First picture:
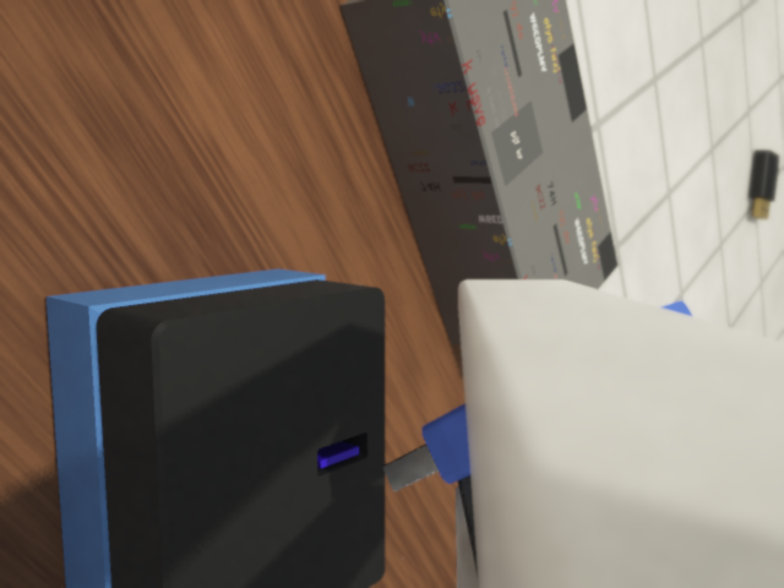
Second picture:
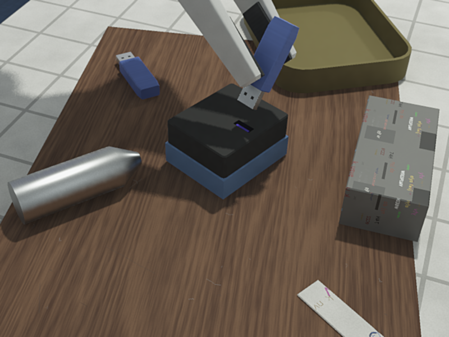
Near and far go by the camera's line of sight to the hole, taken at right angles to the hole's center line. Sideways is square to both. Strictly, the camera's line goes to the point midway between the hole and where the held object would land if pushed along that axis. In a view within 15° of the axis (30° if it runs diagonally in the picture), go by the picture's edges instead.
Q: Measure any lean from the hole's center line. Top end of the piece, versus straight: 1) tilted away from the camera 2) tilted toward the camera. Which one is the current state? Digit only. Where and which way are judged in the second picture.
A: 1
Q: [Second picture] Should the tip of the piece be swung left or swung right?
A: It should be swung right.
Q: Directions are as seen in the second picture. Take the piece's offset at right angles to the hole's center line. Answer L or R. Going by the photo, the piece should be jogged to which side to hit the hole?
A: L
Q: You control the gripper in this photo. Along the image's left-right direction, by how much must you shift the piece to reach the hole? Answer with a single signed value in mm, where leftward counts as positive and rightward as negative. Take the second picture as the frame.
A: +1.0 mm
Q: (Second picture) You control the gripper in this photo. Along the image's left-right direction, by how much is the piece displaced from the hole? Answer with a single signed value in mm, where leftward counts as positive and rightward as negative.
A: -1.0 mm
